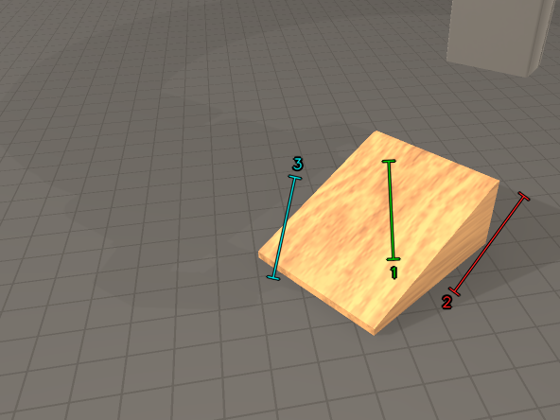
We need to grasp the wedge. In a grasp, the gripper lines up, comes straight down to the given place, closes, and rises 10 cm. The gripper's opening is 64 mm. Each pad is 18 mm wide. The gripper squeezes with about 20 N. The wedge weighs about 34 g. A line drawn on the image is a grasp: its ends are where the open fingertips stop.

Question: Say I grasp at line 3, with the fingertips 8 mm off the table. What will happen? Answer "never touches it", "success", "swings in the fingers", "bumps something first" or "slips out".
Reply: slips out
